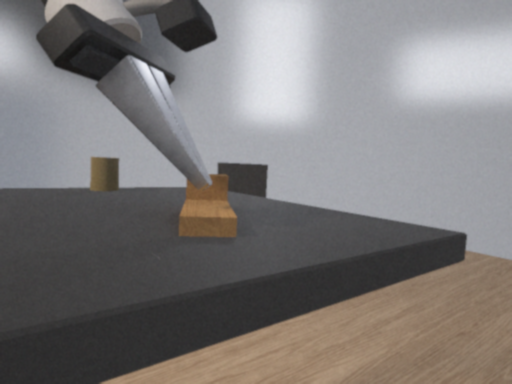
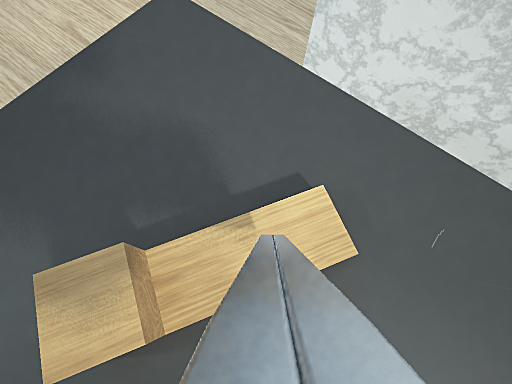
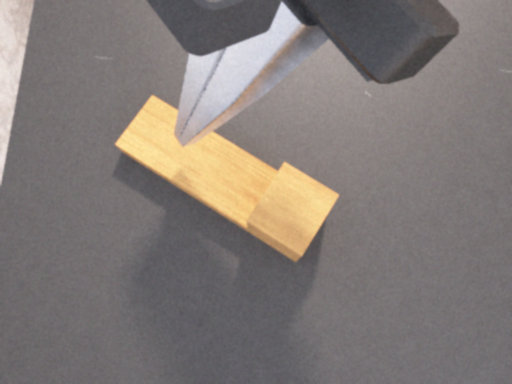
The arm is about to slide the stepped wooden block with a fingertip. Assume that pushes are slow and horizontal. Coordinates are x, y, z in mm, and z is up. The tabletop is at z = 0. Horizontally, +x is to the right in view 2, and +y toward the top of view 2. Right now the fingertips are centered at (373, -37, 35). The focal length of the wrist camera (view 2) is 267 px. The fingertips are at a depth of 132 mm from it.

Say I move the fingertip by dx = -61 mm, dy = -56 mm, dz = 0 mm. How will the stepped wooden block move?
It slides along with almost no turn.

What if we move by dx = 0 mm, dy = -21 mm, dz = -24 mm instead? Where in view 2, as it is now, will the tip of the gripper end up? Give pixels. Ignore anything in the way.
(269, 287)
